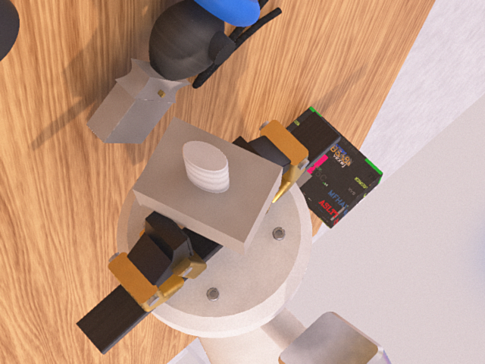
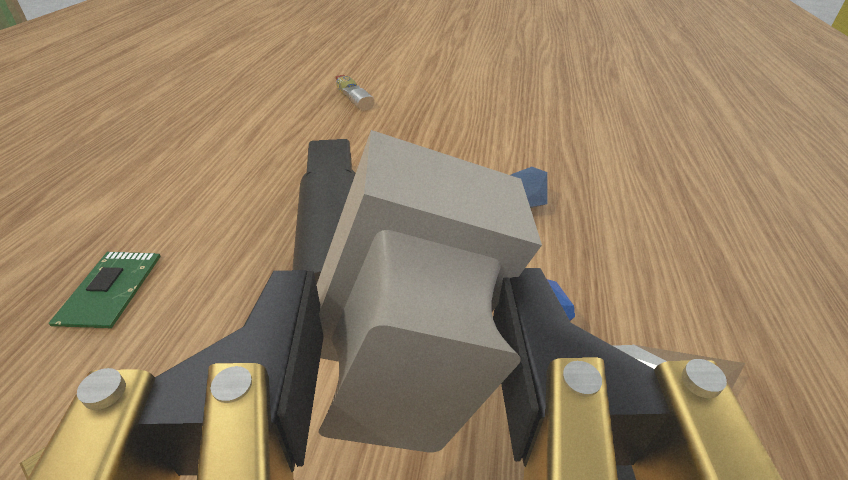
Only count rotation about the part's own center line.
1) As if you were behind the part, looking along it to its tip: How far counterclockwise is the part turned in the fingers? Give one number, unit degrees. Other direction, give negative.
-20
